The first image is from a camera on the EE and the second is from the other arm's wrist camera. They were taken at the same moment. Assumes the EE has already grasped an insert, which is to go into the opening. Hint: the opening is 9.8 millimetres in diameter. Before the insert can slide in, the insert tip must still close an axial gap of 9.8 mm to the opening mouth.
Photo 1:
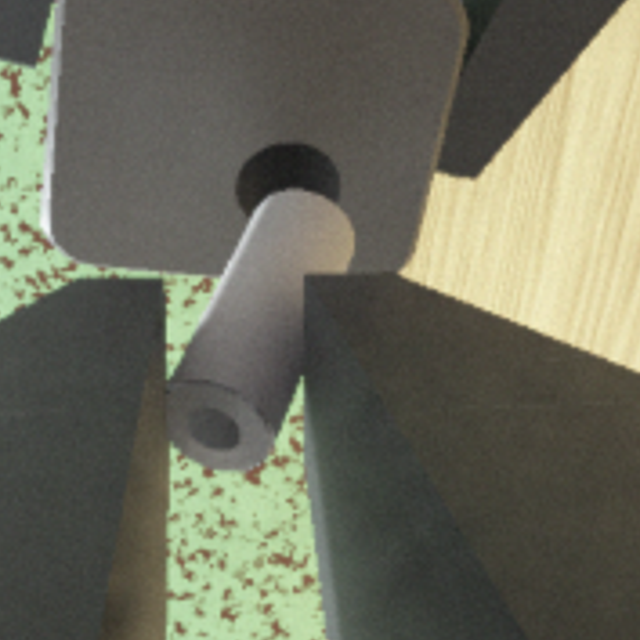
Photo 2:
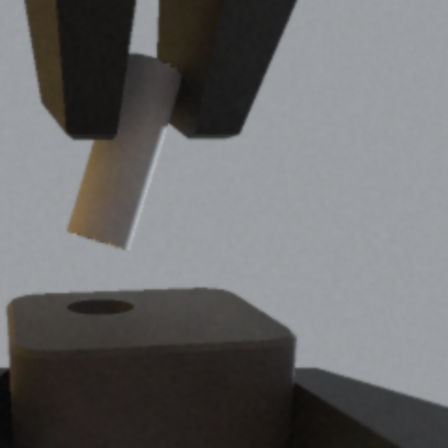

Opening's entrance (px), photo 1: (288, 187)
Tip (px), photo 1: (303, 233)
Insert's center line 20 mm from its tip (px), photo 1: (233, 386)
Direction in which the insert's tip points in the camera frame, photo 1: [0.35, -0.55, 0.76]
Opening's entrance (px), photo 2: (100, 306)
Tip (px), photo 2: (97, 240)
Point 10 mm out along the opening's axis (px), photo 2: (99, 237)
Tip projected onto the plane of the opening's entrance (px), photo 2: (98, 309)
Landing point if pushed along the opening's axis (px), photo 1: (295, 175)
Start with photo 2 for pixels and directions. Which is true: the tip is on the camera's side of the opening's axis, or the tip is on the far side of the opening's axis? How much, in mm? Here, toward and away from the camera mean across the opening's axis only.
Camera's side, 1.5 mm
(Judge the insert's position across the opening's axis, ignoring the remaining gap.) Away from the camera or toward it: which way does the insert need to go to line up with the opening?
away
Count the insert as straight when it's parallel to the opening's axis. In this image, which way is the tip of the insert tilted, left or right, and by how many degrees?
Left, 18 degrees
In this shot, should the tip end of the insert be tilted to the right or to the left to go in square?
It should be tilted to the right.
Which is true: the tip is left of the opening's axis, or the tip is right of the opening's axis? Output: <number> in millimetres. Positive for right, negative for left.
-0.3
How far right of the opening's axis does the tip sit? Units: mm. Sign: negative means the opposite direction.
-0.3
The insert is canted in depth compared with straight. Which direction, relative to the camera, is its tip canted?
Toward the camera
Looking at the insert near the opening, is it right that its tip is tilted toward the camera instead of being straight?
Yes
